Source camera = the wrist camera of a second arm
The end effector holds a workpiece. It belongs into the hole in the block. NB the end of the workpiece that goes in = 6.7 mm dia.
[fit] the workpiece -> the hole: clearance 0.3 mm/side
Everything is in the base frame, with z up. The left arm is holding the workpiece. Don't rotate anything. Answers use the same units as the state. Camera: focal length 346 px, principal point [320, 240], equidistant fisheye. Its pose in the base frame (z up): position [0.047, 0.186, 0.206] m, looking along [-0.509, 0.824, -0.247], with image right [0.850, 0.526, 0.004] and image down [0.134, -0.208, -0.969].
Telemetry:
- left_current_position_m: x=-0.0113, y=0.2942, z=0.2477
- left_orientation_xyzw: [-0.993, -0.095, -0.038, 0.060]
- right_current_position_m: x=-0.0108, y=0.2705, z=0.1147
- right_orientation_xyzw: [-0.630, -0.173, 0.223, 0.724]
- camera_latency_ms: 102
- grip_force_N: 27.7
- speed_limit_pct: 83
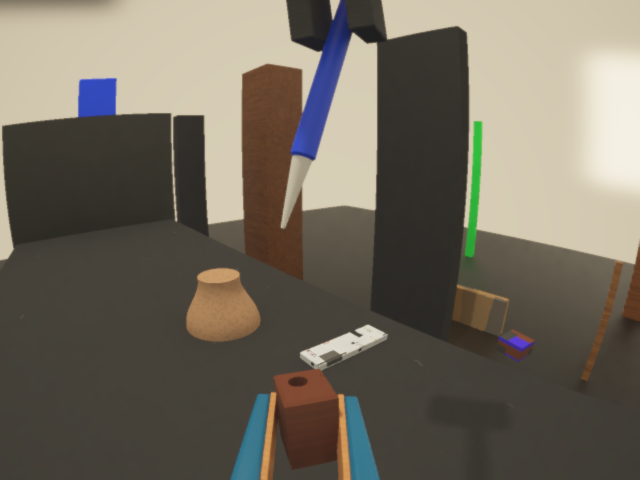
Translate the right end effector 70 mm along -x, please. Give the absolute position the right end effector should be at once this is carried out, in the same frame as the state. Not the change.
x=-0.0808, y=0.2705, z=0.1147
